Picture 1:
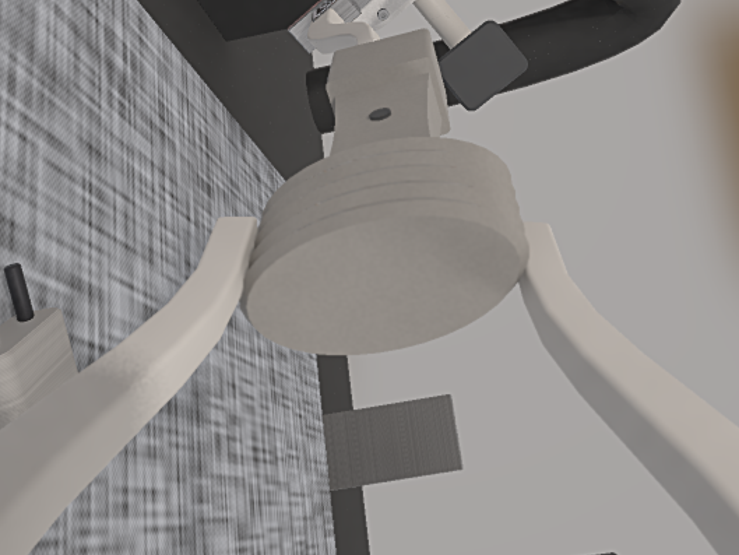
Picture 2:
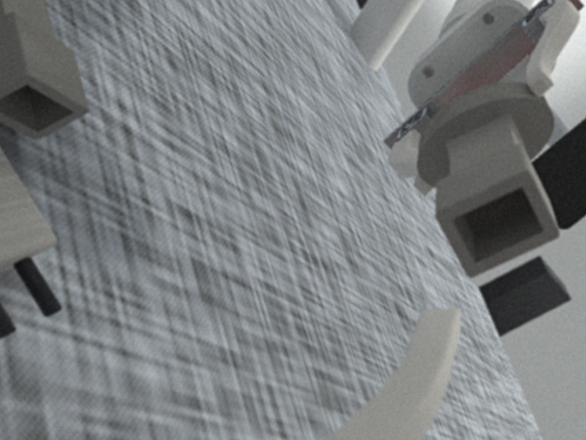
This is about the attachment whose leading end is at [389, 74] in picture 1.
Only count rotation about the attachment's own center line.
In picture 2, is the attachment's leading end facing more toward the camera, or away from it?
Toward
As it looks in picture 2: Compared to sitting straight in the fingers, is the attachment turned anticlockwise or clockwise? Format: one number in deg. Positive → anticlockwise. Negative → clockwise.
-16
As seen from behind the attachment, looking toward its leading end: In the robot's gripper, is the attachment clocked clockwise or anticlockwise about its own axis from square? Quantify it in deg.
Anticlockwise, 16°
